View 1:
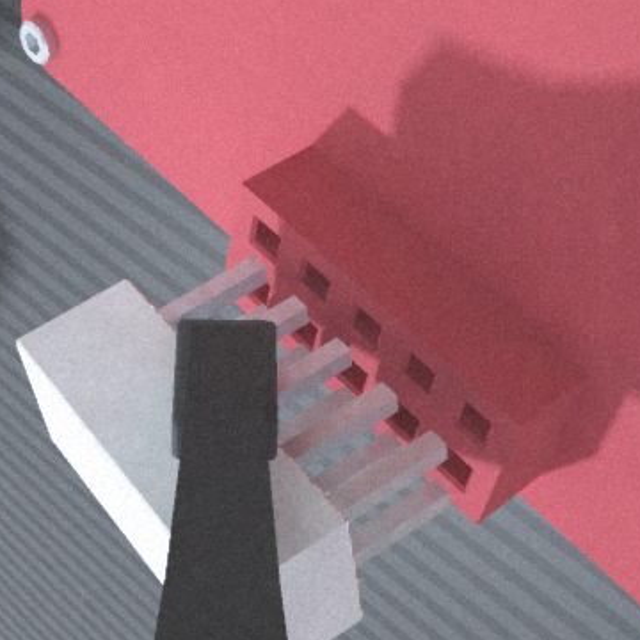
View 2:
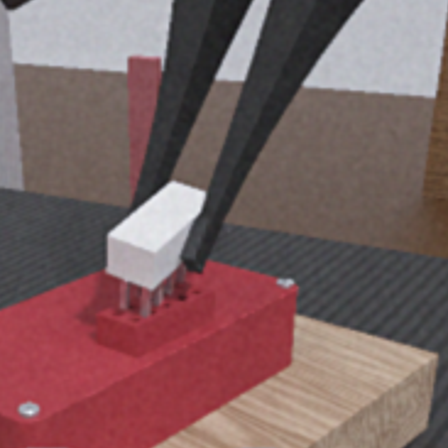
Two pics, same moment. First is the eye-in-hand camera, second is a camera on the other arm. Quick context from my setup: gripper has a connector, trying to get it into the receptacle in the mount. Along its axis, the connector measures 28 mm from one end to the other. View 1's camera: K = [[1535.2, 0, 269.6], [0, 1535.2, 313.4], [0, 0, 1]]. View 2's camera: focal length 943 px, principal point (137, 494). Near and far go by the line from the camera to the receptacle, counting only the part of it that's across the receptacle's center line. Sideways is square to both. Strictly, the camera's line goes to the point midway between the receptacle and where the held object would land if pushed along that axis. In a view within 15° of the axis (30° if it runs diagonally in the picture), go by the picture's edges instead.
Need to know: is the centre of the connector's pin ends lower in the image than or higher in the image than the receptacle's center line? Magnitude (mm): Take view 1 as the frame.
1.6 mm lower

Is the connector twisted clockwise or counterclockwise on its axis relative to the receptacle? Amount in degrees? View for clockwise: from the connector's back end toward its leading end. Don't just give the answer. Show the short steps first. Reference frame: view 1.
Across its leading end, its midline runs from (259, 287) to (448, 476)
Matched to the receptacle, that would run from (257, 269) to (447, 492)
So it's rolled about 11° counterclockwise
Final answer: 11° counterclockwise

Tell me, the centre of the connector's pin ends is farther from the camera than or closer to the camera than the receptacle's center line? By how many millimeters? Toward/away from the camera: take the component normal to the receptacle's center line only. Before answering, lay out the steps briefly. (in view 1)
View 1: leading end at (348, 375), receptacle at (357, 352)
View 2: leading end at (158, 288), receptacle at (157, 301)
Let g be the gap along the axis, d the offset away from view 1's camera, and s the offset downward in view 1
s ≈ 1.6 mm
In view 1 it looks 2.2 mm out along the axis: 0.83 g + 0.56 d = 2.2
In view 2 it looks 4.6 mm out along the axis: 0.93 g - 0.33 d + 0.15 s = 4.6
Solving: g = 4.0 mm, d = -2.0 mm
Final answer: 2.0 mm closer

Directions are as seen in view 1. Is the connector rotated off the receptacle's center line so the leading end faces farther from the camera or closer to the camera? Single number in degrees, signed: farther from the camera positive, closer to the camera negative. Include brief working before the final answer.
If it were straight, the connector would be seen about 57° from end-on
It's seen about 71° from end-on
Its back end leans 71 - 57 = 14° farther from the camera, so its leading end points closer to the camera
Final answer: -14
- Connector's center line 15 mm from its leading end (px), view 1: (232, 446)
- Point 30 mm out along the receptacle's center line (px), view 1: (147, 489)
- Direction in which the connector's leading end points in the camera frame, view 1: [0.82, -0.48, 0.30]
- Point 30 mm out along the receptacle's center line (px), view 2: (156, 214)
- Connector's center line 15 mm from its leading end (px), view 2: (161, 249)
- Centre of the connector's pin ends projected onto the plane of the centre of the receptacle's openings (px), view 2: (158, 299)
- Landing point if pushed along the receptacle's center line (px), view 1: (373, 358)

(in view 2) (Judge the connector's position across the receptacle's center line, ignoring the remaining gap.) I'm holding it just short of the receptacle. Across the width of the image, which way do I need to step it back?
To the left.
